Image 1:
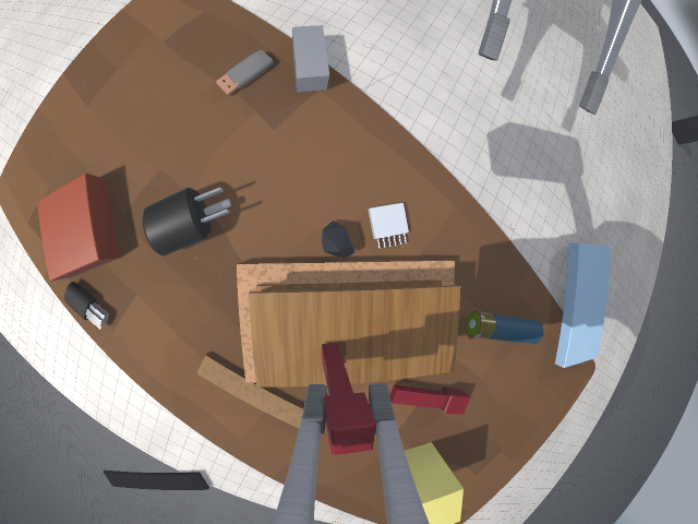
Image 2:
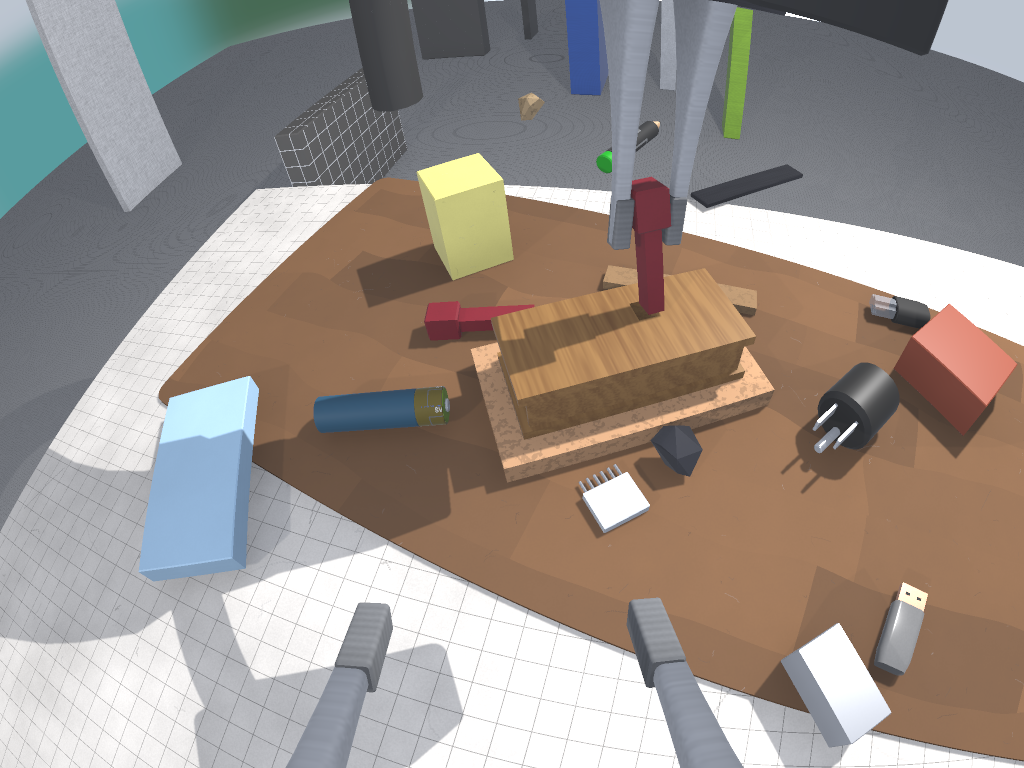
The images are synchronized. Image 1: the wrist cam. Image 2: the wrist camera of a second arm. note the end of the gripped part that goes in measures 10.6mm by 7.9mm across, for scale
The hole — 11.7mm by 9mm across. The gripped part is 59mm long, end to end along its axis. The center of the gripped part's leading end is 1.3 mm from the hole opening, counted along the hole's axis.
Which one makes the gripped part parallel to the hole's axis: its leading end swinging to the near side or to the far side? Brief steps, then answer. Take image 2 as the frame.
If it were straight, the gripped part would be seen about 48° from end-on
It's seen about 57° from end-on
Its rear end leans 57 - 48 = 9° to the far side, so its leading end points to the near side
So: far side
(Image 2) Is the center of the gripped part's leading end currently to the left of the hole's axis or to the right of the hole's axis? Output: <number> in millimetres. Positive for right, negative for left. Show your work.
Leading end at [651, 307], hole at [643, 309]
Gap along the axis ≈ 1.3 mm
Pushed straight in, it lands at [651, 309]
Its miss has a component of 8.2 px right
Scale that way ≈ 2.19 px/mm
Offset = 8.2 / 2.19 = 3.7 mm
So: 3.7
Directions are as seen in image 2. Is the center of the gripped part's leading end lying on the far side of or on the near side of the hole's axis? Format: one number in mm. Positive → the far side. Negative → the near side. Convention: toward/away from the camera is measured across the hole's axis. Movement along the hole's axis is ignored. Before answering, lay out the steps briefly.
Image 2: leading end at [651, 307], hole at [643, 309]
Image 1: leading end at [329, 352], hole at [337, 352]
Let g be the gap along the axis, d the offset away from image 2's camera, and s the offset to the right in image 2
s ≈ 3.7 mm
In image 2 it looks 1.7 mm out along the axis: 0.73 g + 0.68 d - 0.01 s = 1.7
In image 1 it looks -3.5 mm across the axis (right is positive): -0.69 d - 0.72 s = -3.5
Solving: g = 1.3 mm, d = 1.2 mm
So: 1.2
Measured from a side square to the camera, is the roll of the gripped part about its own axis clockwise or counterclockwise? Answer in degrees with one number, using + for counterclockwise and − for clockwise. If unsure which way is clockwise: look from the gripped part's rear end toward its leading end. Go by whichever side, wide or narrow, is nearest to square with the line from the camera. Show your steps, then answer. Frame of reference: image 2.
Across its leading end, its midline runs from [643, 309] to [659, 304]
Square to the camera, that would run from [643, 307] to [660, 306]
So it's rolled about 24° counterclockwise
So: 24
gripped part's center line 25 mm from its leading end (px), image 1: [337, 383]
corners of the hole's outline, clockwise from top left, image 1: [327, 342], [345, 341], [346, 362], [328, 363]
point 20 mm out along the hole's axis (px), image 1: [342, 368]
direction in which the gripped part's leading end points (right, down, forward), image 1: [-0.19, -0.26, 0.95]
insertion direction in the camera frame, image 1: [-0.15, -0.07, 0.99]
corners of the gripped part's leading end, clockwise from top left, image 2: [639, 303], [654, 299], [664, 310], [648, 315]
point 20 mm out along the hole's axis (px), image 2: [646, 275]
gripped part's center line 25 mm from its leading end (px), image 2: [649, 258]
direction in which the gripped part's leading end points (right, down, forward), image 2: [0.18, 0.75, 0.64]
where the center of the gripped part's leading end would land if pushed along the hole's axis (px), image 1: [329, 351]
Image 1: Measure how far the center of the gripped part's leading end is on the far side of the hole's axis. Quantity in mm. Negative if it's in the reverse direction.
-1.7
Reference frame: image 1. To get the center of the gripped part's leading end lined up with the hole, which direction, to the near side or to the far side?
far side
